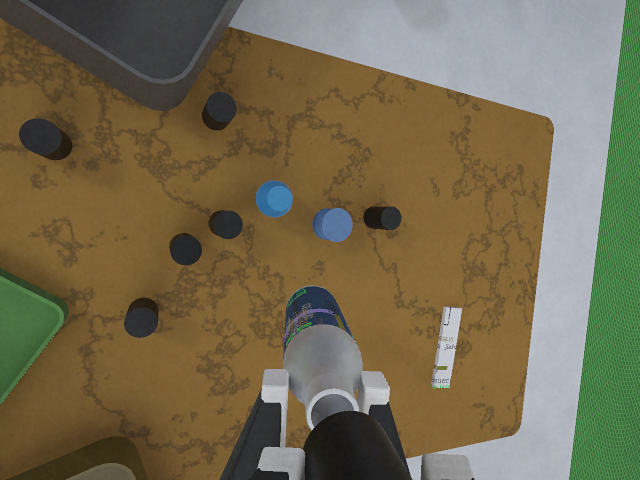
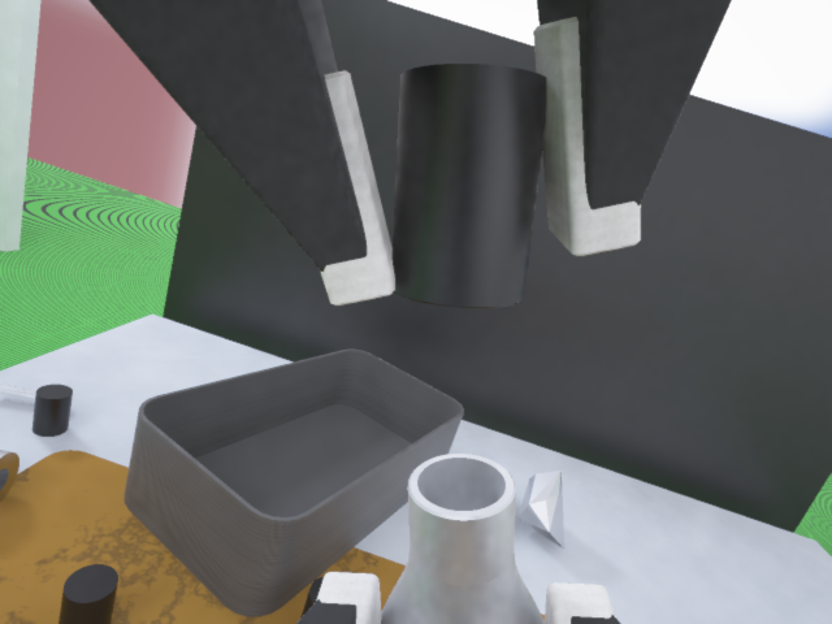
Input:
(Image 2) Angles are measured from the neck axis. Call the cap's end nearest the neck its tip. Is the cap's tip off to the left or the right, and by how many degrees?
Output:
The left, 5°
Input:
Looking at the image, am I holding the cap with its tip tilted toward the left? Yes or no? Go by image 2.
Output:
Yes
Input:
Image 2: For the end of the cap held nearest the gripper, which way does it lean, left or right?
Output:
right
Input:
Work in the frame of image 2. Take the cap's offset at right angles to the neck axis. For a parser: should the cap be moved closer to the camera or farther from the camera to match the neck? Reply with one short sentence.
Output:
It should be moved closer to the camera.
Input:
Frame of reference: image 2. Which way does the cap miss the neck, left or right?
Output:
left
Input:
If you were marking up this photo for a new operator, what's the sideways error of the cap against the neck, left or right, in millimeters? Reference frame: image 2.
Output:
Left, 1 mm
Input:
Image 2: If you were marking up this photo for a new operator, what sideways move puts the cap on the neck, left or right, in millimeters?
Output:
Right, 1 mm
